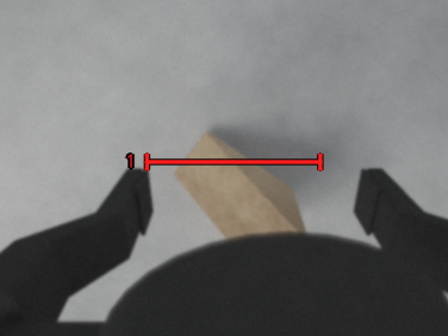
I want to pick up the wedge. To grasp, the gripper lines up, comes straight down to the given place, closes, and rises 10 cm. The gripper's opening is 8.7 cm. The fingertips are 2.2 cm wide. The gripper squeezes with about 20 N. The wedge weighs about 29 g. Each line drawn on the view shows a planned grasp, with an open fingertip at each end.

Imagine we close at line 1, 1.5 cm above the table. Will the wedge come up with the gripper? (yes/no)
no
